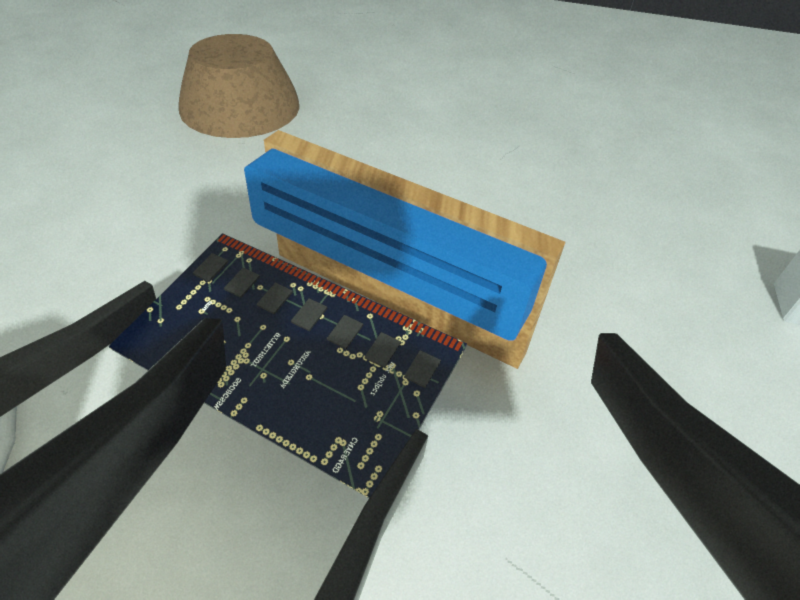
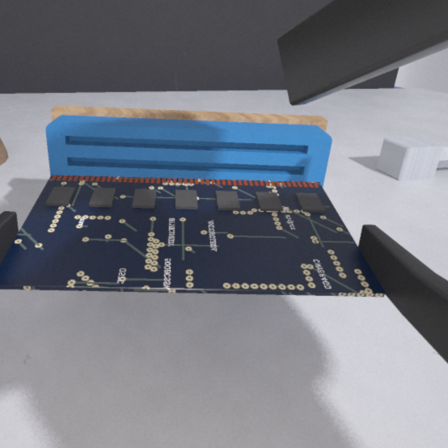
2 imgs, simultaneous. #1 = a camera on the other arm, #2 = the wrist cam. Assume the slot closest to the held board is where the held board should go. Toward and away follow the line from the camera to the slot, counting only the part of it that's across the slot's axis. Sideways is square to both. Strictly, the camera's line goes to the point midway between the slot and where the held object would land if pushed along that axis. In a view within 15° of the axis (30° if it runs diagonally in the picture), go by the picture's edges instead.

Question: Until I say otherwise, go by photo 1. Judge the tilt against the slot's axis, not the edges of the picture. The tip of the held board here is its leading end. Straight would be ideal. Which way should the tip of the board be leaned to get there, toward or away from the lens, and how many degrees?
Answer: Away from the lens, 6°
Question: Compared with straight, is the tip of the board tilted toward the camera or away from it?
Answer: The tip is tilted 6° toward the camera.
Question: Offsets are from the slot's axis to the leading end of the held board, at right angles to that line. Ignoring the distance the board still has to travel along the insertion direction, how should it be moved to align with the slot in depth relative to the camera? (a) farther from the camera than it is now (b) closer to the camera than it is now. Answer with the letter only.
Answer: a
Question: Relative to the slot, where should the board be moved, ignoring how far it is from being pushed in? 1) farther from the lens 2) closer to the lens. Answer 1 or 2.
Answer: 1
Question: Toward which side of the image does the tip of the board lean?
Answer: Left
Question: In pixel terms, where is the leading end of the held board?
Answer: [335, 285]
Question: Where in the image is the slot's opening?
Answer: [371, 253]
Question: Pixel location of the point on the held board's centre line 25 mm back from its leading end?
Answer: [292, 339]
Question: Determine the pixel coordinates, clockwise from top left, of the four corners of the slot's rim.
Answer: [264, 201], [495, 304], [493, 312], [265, 209]
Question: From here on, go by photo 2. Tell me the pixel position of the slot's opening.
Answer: [185, 166]
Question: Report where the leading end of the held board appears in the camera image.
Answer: [186, 180]
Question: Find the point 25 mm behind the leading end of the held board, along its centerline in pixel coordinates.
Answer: [187, 219]
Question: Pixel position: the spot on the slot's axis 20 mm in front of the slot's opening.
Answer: [185, 184]
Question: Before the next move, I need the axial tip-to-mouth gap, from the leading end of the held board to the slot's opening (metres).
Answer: 0.0232
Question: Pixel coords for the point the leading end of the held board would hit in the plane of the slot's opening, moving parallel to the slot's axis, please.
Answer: [186, 159]
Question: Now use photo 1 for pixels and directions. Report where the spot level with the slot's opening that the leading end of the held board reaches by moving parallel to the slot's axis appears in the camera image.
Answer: [371, 247]
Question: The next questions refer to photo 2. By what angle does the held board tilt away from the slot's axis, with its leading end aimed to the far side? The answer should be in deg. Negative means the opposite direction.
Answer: -8
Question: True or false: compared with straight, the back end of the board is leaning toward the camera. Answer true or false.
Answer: false
